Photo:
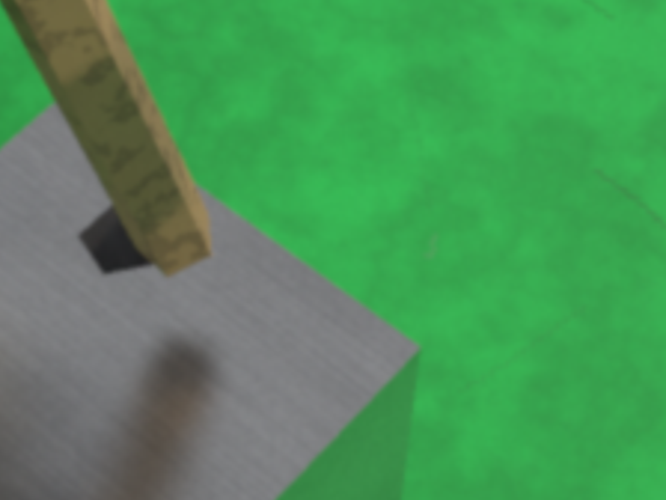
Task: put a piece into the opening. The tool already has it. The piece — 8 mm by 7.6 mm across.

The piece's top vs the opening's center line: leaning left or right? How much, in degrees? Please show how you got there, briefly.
Tip at (177, 240)
30 mm back along its center line: (93, 79)
If it were straight, that would be at (166, 52)
The difference has a component of 74.9 px left
At about 11.39 px/mm, that's 74.9 / 11.39 = 6.6 mm
Its top leans asin(6.6 / 30) = 13° that way, so its tip points right
Answer: left, 13°
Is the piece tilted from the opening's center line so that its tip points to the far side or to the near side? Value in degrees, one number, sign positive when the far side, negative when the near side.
3
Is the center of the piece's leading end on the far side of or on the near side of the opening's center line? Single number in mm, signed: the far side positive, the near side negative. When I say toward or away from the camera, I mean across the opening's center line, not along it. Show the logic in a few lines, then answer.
Tip at (177, 240), opening at (123, 239)
Gap along the axis ≈ 12.3 mm
Pushed straight in, it lands at (180, 305)
Its miss has a component of 70.2 px to the near side
Scale that way ≈ 7.96 px/mm
Offset = 70.2 / 7.96 = 8.8 mm
Answer: -8.8
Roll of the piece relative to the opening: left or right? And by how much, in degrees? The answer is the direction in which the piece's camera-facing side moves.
right, 9°
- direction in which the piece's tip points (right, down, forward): [0.20, 0.48, 0.85]
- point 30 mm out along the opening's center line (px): (106, 65)
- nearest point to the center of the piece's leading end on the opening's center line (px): (116, 172)
